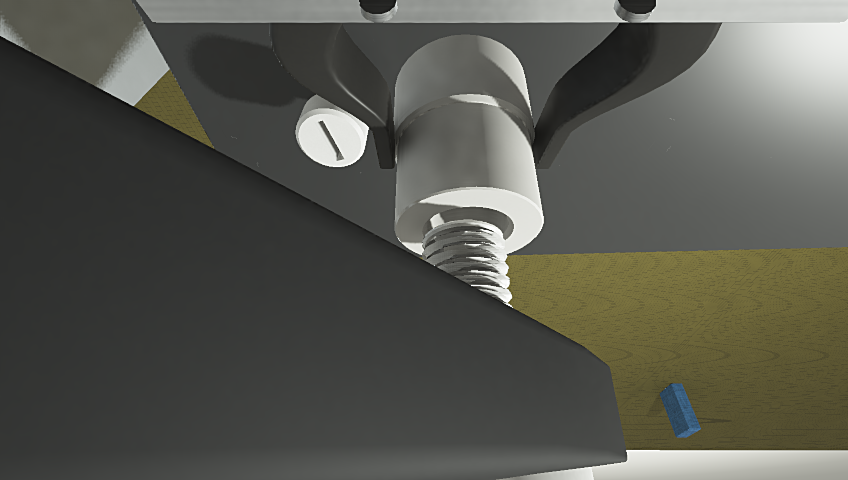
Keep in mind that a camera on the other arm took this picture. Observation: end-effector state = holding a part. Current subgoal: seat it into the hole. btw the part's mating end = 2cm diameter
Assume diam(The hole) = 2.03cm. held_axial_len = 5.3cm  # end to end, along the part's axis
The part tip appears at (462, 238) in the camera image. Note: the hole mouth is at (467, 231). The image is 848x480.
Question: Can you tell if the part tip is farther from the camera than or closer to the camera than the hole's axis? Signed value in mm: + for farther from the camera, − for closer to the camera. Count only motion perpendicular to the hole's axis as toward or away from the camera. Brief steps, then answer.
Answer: Tip at (462, 238), hole at (467, 231)
Gap along the axis ≈ 3.2 mm
Pushed straight in, it lands at (461, 227)
Its miss has a component of 4.4 px closer to the camera
Scale that way ≈ 1.98 px/mm
Offset = 4.4 / 1.98 = 2.2 mm
Answer: -2.2
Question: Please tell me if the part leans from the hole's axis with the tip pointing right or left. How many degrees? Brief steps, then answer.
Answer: Tip at (462, 238)
10 mm back along its center line: (465, 277)
If it were straight, that would be at (464, 277)
The difference has a component of 1.1 px right
At about 4.38 px/mm, that's 1.1 / 4.38 = 0.3 mm
Its tail end leans asin(0.3 / 10) = 2° that way, so its tip points left
Answer: 2° left
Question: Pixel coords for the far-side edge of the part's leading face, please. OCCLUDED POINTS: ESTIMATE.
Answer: (463, 254)
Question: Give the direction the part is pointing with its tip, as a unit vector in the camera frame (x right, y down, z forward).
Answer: [-0.02, -0.88, 0.47]
